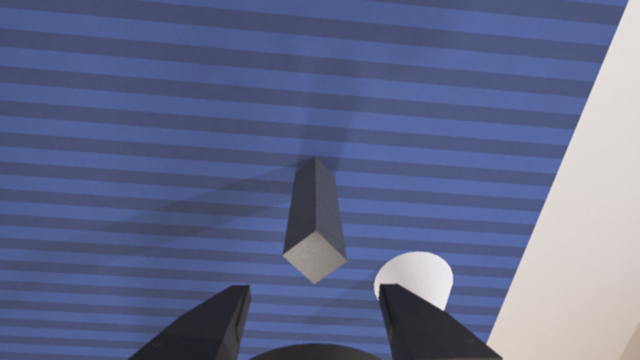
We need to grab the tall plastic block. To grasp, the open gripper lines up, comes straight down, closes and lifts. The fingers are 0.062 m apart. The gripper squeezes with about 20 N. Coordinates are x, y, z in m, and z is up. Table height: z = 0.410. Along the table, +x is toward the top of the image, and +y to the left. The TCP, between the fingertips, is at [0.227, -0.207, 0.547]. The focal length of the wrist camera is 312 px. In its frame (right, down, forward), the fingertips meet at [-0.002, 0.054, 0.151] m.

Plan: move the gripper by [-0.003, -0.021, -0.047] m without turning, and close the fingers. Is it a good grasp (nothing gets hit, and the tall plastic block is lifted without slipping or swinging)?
No.

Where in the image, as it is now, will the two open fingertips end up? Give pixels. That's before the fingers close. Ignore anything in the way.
[298, 240] and [396, 239]

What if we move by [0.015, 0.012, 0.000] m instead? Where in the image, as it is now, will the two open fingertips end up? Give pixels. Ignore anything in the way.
[221, 267] and [355, 265]

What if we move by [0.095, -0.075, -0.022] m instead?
[415, 82] and [558, 82]

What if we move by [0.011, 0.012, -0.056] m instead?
[247, 214] and [345, 213]

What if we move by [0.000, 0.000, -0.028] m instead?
[260, 255] and [369, 254]
